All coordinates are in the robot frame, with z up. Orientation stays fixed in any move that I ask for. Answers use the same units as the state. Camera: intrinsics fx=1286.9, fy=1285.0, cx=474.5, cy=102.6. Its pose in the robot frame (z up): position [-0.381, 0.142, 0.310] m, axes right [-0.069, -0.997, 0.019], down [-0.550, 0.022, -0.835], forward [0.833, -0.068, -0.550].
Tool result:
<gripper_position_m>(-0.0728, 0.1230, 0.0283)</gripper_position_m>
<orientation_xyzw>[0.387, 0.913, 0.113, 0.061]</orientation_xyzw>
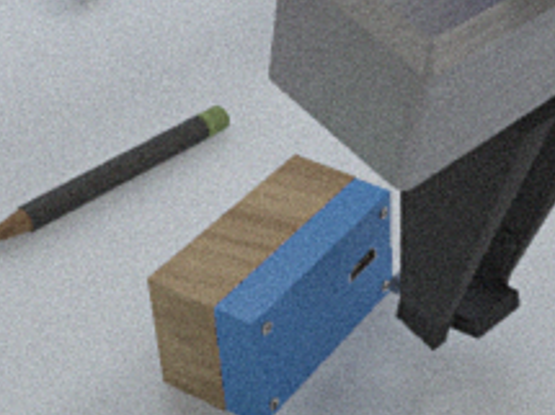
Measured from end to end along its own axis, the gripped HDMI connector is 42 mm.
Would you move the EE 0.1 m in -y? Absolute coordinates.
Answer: (-0.0728, 0.0230, 0.0283)
